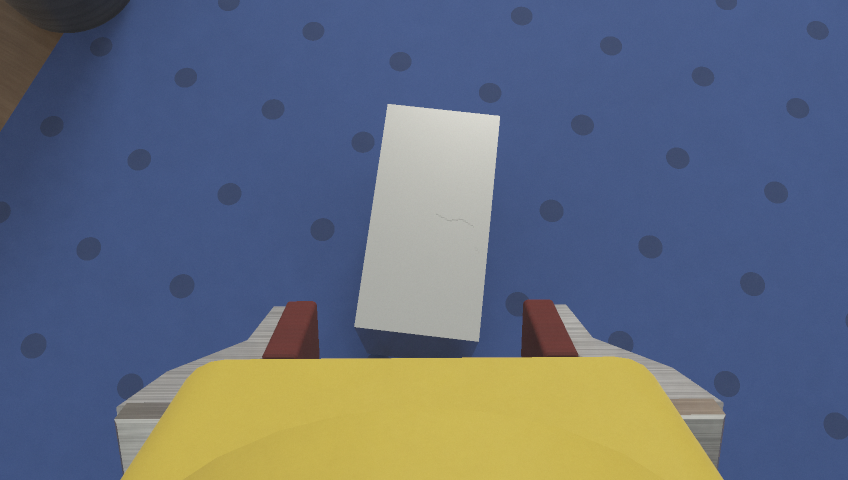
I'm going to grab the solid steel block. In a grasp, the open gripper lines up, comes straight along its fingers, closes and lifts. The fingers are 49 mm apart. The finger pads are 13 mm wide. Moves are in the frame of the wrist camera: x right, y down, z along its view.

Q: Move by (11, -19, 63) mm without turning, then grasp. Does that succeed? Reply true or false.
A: false

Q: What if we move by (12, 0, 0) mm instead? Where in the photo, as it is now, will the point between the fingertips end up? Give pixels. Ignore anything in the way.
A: (468, 329)
